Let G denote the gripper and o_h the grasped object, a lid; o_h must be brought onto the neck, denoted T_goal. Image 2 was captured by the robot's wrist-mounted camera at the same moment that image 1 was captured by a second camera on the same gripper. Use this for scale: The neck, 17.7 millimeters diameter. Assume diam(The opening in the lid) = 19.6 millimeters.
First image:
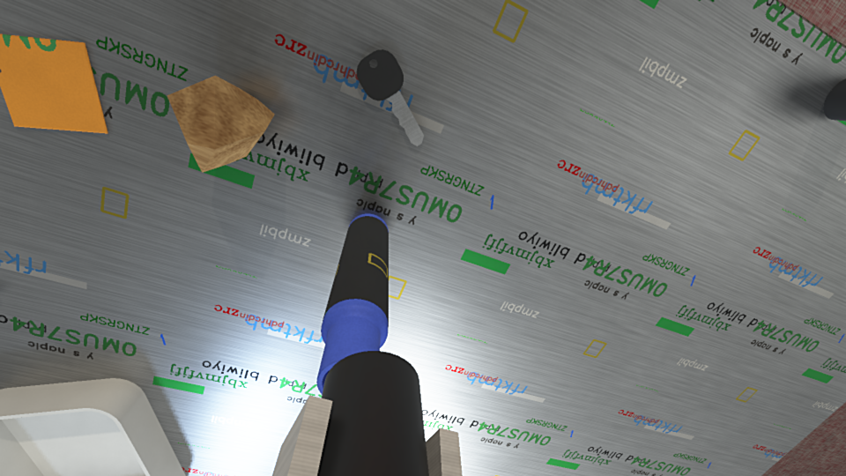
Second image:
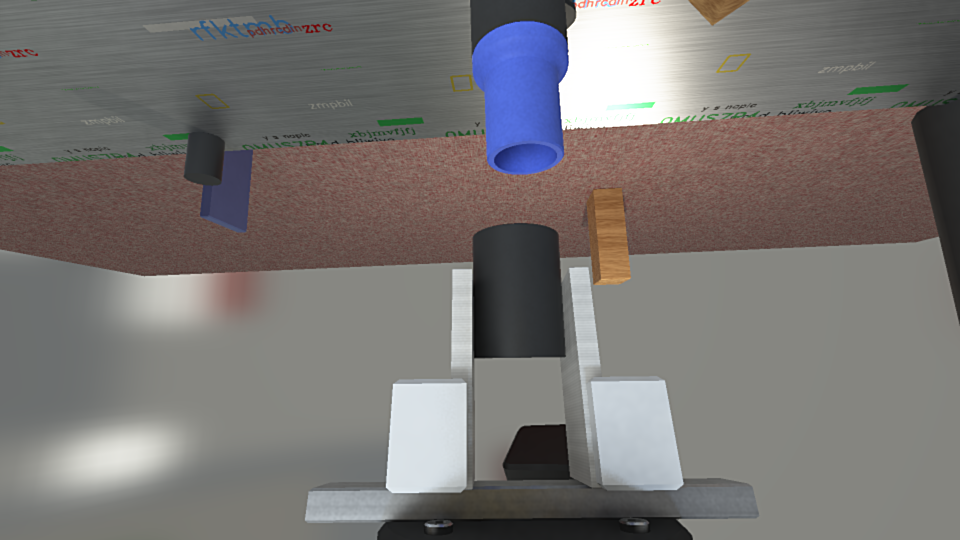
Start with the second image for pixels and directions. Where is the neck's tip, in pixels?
[525, 159]
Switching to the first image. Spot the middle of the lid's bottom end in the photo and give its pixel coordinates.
[372, 385]
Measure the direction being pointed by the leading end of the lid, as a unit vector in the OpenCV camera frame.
[-0.09, -0.44, 0.89]
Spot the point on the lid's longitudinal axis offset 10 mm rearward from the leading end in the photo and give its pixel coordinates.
[370, 423]
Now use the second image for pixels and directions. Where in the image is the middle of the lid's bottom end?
[515, 236]
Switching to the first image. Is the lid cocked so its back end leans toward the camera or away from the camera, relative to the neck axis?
Away
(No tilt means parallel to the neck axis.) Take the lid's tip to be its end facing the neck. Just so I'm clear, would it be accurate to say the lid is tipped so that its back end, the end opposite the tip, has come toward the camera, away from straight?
No
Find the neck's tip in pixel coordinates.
[347, 383]
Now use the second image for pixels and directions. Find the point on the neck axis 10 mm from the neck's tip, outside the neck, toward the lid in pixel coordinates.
[527, 200]
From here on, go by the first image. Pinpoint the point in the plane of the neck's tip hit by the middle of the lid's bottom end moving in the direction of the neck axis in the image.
[374, 345]
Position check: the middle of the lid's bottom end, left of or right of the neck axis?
Right
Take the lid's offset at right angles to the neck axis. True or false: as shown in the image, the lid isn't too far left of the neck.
True
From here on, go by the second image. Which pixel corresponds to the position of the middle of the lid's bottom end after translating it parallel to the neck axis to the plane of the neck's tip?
[512, 186]
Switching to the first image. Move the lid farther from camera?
Yes
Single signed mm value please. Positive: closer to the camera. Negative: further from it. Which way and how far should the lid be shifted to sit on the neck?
-14.5
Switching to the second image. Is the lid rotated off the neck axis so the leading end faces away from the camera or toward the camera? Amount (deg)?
2° away
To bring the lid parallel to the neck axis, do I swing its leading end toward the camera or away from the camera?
Toward
